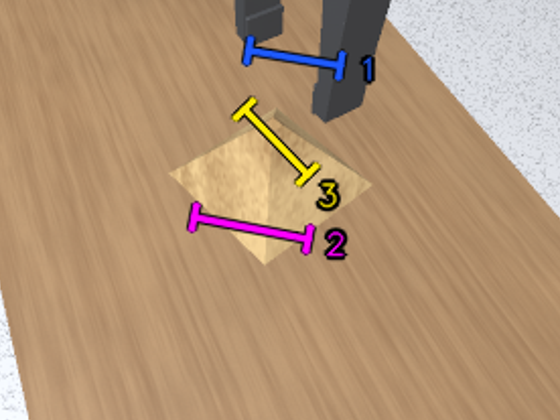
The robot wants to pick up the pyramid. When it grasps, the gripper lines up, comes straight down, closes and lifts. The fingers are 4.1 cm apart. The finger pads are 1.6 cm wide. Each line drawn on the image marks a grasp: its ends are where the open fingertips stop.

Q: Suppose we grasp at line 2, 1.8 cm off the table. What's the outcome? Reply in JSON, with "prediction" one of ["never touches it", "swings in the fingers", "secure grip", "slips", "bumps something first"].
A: {"prediction": "never touches it"}
